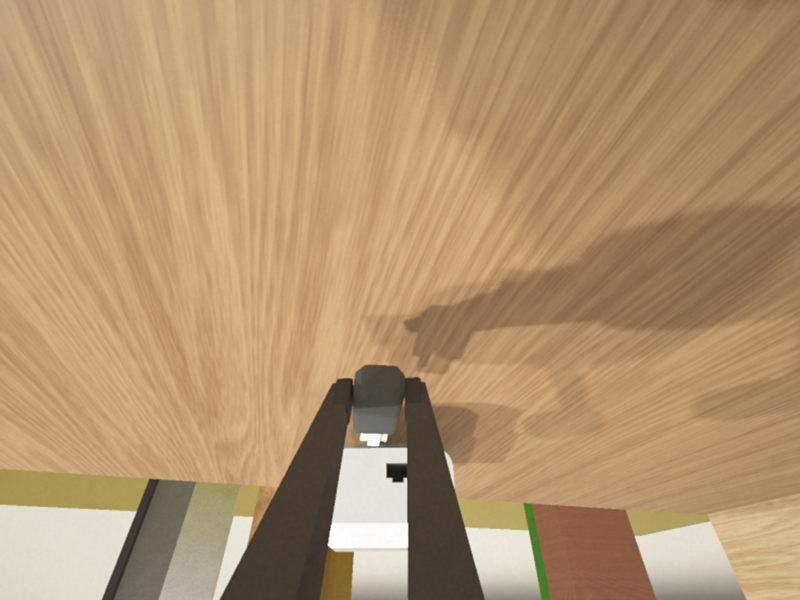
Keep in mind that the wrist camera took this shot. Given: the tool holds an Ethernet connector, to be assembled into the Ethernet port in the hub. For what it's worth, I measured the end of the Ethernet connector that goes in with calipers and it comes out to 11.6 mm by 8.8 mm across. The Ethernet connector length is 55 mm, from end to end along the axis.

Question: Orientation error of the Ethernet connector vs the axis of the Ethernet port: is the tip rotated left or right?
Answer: Left

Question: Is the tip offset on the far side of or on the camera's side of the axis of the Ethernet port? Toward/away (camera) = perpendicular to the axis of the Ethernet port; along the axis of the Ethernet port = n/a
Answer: Far side

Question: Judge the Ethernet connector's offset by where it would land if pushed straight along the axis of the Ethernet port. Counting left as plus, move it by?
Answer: -9 mm

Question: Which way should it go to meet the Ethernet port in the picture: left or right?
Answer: Right

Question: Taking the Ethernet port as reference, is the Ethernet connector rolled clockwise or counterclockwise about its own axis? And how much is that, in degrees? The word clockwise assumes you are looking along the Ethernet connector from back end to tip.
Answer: 0 deg
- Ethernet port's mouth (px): (398, 470)
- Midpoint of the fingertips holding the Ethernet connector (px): (379, 386)
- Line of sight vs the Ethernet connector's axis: 20 deg
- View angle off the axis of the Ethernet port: 16 deg
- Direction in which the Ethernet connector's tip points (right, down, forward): [-0.10, 0.64, 0.76]
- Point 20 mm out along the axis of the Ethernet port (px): (396, 458)
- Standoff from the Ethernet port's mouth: 39 mm
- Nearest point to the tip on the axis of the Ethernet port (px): (395, 445)
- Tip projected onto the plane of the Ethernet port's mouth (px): (379, 460)
